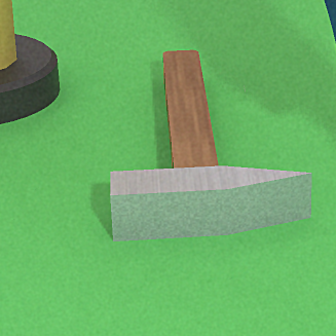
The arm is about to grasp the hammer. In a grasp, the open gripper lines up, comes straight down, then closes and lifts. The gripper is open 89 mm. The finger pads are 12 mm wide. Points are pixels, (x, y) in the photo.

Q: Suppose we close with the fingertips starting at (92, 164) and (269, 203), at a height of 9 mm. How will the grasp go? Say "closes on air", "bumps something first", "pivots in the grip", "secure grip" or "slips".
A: bumps something first
